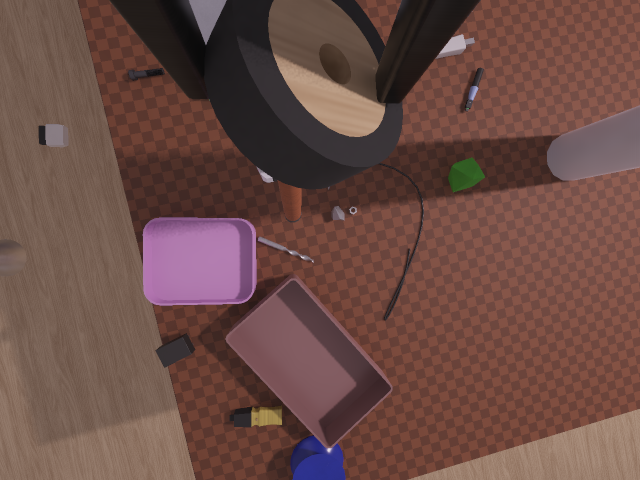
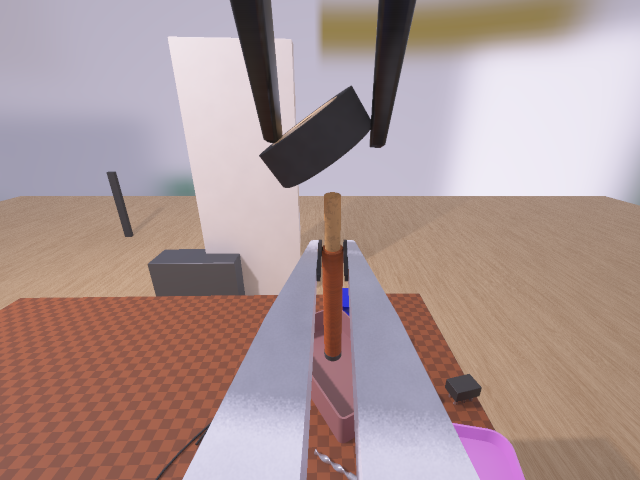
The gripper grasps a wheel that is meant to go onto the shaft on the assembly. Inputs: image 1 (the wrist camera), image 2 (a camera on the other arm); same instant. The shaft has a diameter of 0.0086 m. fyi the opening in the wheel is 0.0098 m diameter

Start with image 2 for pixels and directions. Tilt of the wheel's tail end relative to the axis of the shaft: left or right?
Left

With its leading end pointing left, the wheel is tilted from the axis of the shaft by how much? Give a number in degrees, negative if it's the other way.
-34

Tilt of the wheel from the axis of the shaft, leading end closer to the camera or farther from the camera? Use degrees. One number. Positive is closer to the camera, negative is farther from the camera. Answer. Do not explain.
5

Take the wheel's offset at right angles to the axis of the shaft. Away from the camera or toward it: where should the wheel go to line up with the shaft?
Toward it

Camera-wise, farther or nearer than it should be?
Farther

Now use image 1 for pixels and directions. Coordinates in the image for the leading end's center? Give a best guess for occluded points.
(294, 103)

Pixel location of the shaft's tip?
(285, 130)

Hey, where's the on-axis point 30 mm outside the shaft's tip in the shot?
(280, 66)

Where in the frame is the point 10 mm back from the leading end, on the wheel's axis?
(315, 83)

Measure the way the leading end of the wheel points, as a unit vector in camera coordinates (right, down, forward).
[-0.61, 0.17, 0.77]

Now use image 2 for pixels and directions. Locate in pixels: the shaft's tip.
(332, 195)

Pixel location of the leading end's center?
(326, 155)

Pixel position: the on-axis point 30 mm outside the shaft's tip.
(332, 131)

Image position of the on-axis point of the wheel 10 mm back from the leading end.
(314, 136)

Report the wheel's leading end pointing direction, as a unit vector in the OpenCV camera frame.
[0.56, 0.72, 0.41]

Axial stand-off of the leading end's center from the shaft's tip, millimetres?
18.6 mm

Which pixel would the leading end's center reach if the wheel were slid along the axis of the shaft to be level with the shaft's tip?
(327, 193)

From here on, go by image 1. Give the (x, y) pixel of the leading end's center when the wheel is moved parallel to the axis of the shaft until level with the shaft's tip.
(295, 136)
